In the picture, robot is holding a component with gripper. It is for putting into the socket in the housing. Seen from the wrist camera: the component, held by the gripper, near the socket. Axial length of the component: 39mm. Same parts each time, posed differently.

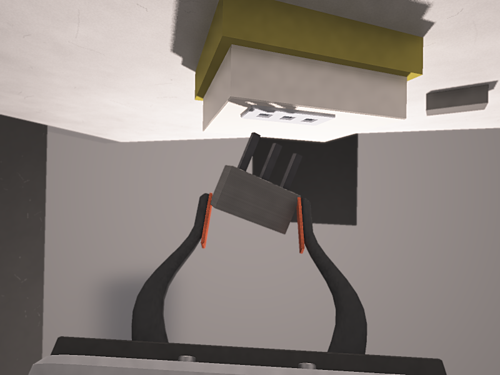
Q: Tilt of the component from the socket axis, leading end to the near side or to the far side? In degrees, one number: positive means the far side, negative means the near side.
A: 4.2

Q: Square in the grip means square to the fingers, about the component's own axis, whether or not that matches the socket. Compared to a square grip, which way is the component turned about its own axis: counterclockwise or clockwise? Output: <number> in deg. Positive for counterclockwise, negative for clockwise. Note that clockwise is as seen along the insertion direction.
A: -21.5
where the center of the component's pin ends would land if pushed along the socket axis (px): [278, 117]

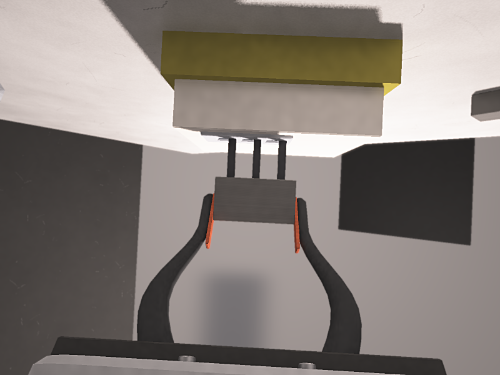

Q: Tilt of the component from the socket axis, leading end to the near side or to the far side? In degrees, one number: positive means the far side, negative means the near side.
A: 0.0

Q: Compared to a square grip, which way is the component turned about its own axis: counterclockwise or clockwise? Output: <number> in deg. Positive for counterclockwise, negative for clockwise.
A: 0.0
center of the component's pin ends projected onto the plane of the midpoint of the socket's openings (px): [257, 140]

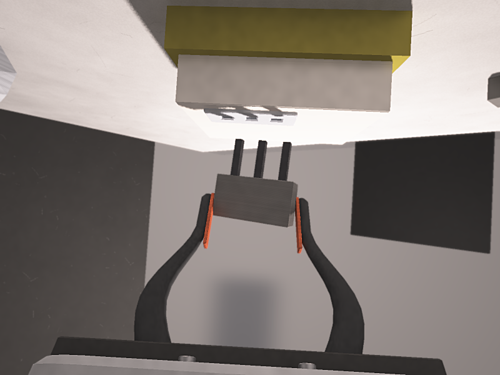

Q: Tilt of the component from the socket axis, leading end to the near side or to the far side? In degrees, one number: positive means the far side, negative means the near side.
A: 1.3

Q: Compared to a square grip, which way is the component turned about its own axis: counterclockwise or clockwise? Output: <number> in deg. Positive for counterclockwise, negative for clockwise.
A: 17.7
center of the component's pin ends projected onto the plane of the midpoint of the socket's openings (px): [264, 120]

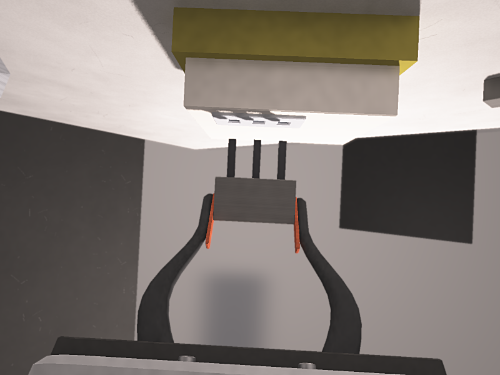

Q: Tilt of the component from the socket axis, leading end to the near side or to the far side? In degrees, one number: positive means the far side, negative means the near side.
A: 0.0

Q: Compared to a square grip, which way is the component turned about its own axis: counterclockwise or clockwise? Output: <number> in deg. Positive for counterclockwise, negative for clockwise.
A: 0.0
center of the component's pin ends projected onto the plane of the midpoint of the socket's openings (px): [258, 122]
